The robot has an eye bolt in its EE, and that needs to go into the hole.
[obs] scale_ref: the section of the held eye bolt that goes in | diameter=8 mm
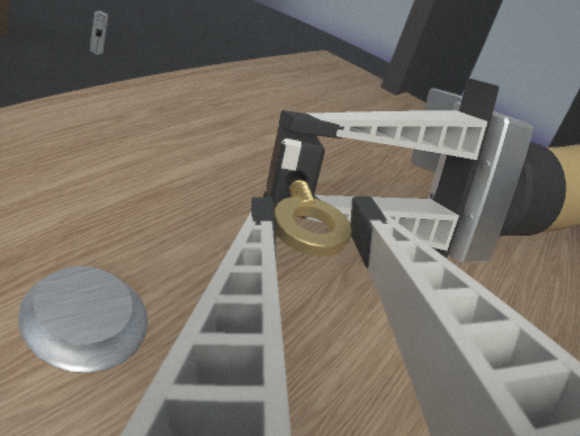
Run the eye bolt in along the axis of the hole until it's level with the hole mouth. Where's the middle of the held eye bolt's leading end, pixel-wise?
(296, 181)
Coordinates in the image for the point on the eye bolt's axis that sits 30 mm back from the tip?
(316, 235)
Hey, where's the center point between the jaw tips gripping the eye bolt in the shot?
(312, 215)
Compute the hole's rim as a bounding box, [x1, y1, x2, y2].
[287, 172, 306, 190]
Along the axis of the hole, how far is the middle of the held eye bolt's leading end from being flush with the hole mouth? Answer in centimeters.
0.93 cm
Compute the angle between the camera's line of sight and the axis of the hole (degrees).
17°
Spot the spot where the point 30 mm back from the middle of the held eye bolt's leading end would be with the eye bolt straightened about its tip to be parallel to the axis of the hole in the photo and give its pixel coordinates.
(306, 214)
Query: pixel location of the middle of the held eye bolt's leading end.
(298, 187)
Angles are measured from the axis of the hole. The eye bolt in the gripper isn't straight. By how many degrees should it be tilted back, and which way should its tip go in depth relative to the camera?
18°, tip away from the camera
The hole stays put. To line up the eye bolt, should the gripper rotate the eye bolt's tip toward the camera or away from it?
Rotate the tip 18° away from the camera.
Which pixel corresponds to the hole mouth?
(296, 181)
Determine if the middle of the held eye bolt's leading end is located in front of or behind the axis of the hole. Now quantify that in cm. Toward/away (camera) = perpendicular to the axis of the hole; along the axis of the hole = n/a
in front, 0.01 cm
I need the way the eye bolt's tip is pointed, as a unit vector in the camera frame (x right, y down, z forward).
[-0.12, -0.58, 0.81]
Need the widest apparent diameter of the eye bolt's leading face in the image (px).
19 px
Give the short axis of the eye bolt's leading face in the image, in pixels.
15 px
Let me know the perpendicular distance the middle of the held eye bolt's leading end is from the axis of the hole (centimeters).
0.01 cm
